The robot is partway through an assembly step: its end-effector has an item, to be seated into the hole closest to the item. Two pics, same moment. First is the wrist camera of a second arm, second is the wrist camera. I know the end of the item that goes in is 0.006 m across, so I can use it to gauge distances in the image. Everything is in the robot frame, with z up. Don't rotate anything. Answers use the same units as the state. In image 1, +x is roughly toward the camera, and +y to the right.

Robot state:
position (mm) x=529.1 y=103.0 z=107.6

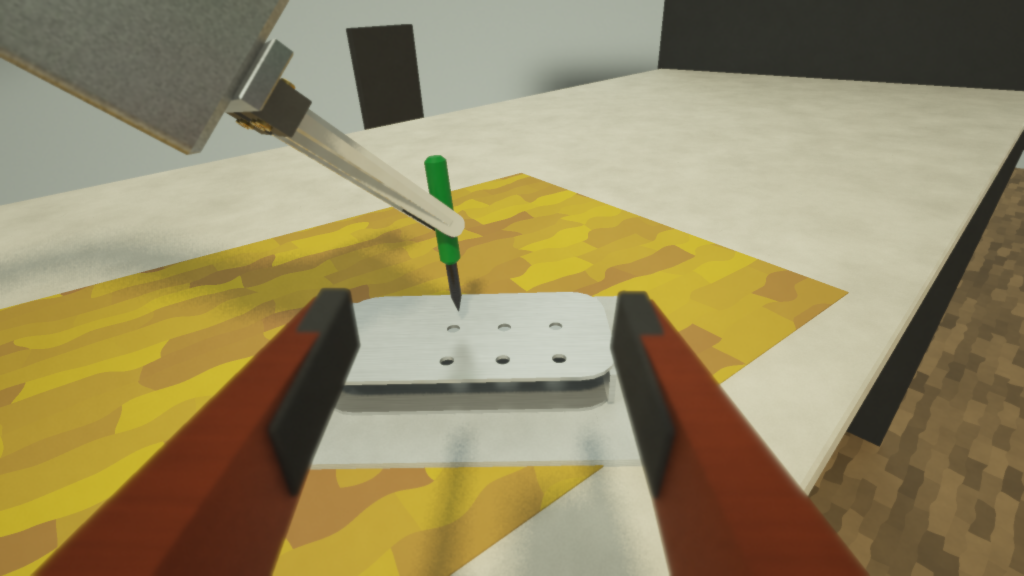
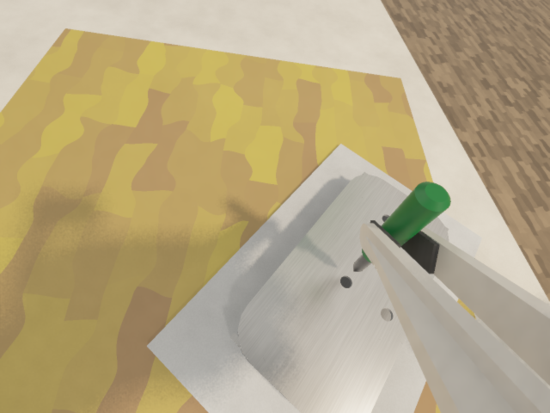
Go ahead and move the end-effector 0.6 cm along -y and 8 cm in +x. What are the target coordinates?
x=609.1 y=97.0 z=107.6
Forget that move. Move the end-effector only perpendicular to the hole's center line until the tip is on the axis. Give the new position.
x=530.6 y=99.4 z=107.6
